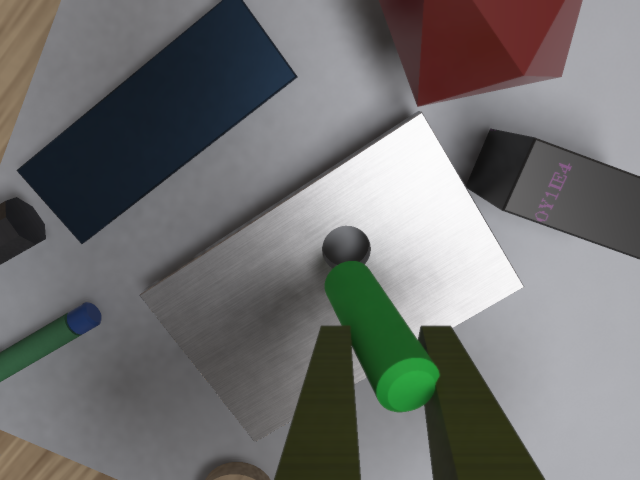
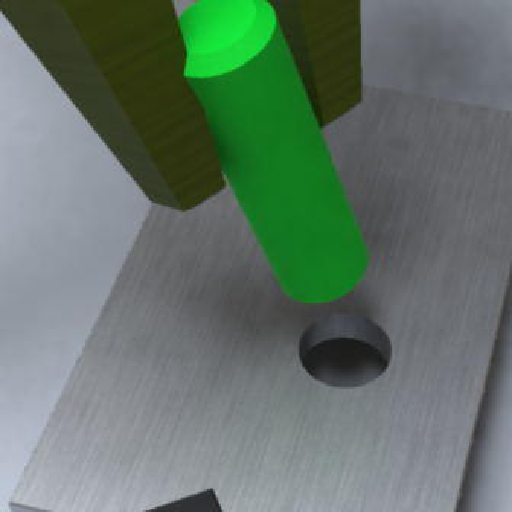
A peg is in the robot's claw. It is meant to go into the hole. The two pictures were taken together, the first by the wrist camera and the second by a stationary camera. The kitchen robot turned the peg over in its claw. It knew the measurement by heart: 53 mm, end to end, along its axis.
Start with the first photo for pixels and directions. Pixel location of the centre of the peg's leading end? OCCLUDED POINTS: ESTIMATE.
(346, 280)
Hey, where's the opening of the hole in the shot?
(346, 249)
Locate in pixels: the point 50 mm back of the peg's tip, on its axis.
(406, 383)
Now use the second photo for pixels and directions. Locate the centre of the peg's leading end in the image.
(326, 272)
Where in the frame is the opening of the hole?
(345, 349)
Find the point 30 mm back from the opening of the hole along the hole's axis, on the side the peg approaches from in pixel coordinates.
(349, 231)
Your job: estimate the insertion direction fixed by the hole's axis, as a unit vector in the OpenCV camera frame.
[0.00, 0.55, 0.83]
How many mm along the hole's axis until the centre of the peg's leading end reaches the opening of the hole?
15.1 mm
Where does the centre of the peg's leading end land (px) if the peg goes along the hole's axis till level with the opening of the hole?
(325, 329)
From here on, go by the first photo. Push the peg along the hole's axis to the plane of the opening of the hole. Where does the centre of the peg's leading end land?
(344, 265)
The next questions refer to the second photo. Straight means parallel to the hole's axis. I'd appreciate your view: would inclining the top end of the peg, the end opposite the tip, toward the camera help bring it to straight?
No
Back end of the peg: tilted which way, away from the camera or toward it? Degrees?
Toward the camera, 2°
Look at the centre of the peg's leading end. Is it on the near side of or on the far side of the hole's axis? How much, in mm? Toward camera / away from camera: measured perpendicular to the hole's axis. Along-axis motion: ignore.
far side, 4.4 mm
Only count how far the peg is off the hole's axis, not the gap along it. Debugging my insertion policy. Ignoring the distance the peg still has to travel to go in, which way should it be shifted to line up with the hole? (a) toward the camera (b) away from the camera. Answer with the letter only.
a
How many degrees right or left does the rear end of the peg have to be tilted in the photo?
16° right.
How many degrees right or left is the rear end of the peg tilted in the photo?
16° left.
